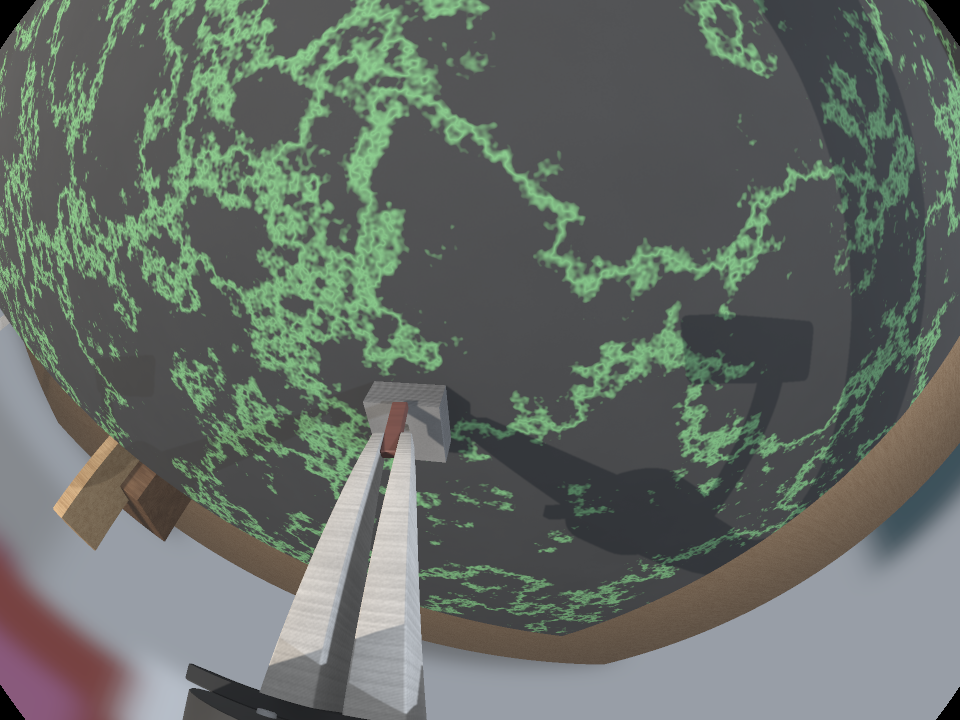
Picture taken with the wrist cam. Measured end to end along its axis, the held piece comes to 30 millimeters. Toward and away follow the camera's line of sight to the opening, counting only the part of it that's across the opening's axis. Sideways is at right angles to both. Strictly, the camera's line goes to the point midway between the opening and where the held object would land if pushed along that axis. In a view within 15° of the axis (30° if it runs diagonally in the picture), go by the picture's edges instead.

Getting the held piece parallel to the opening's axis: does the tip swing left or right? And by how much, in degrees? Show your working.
Tip at (400, 404)
30 mm back along its center line: (389, 454)
If it were straight, that would be at (380, 453)
The difference has a component of 8.9 px right
At about 2.56 px/mm, that's 8.9 / 2.56 = 3.5 mm
Its back end leans asin(3.5 / 30) = 7° that way, so its tip points left
Final answer: right, 7 degrees

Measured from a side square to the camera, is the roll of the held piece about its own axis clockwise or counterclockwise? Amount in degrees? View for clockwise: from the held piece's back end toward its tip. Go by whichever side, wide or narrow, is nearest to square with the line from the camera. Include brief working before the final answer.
Across its tip, its midline runs from (394, 404) to (407, 404)
Square to the camera, that would run from (394, 403) to (407, 406)
So it's rolled about 19° counterclockwise
Final answer: counterclockwise, 19 degrees

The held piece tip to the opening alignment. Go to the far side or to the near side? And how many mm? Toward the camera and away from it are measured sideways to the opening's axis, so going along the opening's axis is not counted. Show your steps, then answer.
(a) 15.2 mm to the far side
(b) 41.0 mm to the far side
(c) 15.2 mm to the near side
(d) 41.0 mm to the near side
Tip at (400, 404), opening at (401, 427)
Gap along the axis ≈ 1.4 mm
Pushed straight in, it lands at (401, 402)
Its miss has a component of 22.5 px to the near side
Scale that way ≈ 1.48 px/mm
Offset = 22.5 / 1.48 = 15.2 mm
Final answer: a

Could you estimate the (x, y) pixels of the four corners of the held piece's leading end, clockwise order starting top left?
(393, 402), (406, 401), (407, 407), (394, 407)

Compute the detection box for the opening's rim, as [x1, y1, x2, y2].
[392, 422, 409, 431]

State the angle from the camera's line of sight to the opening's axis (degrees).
47 degrees

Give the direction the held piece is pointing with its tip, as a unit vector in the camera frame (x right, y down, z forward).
[-0.02, -0.56, 0.83]
